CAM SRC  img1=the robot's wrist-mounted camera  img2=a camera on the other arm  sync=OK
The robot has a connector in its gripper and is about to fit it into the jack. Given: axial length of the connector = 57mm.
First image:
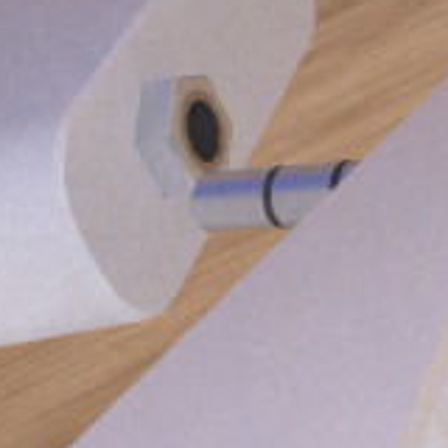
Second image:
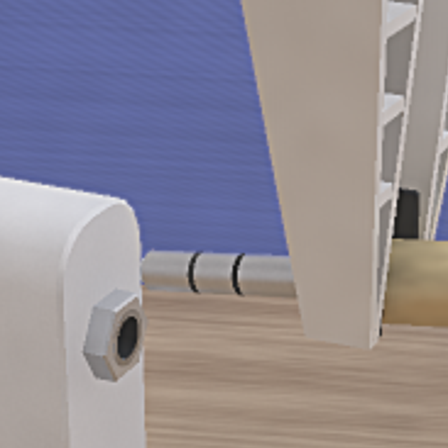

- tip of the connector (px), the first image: (203, 203)
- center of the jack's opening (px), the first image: (203, 131)
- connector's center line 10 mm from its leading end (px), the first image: (289, 196)
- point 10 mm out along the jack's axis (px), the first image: (287, 114)
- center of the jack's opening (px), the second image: (127, 337)
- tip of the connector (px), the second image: (147, 270)
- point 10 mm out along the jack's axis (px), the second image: (183, 349)
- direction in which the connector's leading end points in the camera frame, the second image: [-0.92, -0.04, 0.38]
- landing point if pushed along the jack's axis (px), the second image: (122, 265)
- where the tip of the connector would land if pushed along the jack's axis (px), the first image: (164, 210)
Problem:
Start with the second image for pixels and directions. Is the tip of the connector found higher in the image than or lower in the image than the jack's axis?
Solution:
higher
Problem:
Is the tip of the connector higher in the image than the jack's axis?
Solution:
yes
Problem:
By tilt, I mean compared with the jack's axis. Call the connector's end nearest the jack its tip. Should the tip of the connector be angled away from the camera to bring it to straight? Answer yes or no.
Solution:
no
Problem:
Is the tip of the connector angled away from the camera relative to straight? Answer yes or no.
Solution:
yes
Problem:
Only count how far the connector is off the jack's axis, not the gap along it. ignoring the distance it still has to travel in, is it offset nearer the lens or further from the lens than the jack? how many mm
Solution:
nearer the lens, 7.0 mm
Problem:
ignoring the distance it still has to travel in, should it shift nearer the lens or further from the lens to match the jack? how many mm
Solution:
further from the lens, 7.0 mm
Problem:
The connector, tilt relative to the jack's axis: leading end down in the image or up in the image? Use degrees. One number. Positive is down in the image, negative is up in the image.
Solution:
7
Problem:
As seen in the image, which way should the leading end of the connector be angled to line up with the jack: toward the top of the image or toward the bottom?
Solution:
top
